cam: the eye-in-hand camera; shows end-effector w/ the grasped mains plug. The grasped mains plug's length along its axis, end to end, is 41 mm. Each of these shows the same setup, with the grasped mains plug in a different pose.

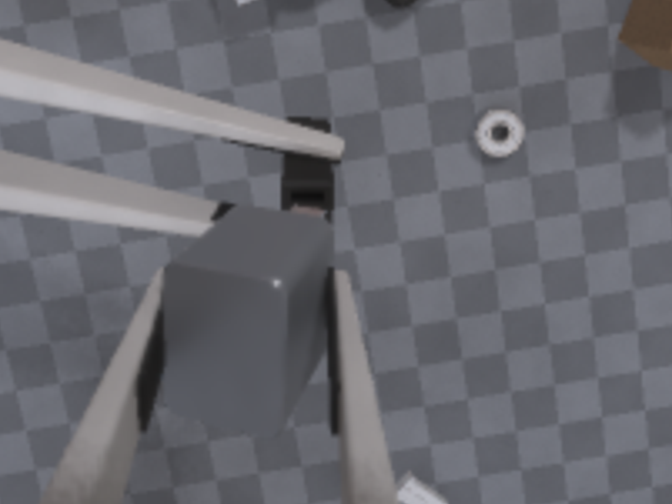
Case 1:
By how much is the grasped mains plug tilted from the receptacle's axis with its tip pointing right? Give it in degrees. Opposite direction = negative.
18
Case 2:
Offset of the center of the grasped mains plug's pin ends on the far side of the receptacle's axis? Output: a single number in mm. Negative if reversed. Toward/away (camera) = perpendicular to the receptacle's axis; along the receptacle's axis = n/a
-2.9
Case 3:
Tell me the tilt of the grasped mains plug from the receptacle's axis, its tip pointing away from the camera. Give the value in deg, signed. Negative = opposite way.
8
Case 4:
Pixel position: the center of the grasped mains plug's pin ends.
(309, 241)
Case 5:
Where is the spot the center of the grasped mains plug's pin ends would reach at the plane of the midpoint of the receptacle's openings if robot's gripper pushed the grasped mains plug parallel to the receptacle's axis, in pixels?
(309, 211)

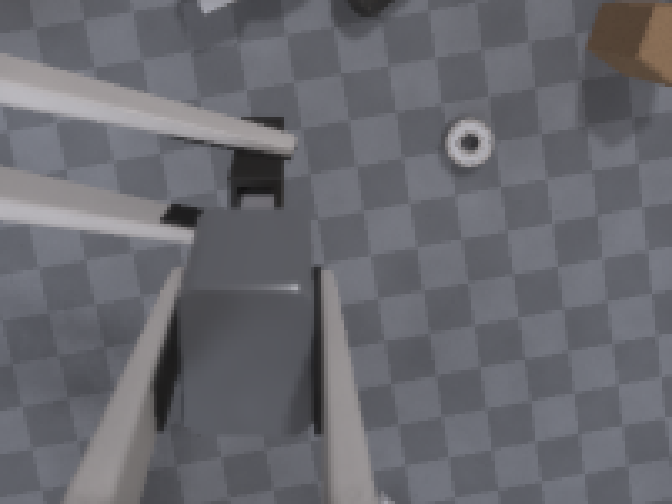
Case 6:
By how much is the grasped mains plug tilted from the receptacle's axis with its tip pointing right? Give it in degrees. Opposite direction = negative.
0
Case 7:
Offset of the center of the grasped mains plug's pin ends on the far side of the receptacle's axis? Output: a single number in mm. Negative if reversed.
-2.2
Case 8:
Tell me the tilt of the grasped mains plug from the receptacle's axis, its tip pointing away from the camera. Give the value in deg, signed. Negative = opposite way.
0
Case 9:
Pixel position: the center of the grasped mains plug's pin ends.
(259, 226)
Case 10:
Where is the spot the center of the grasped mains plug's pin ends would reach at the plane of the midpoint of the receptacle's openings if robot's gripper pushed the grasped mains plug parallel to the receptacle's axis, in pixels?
(260, 211)
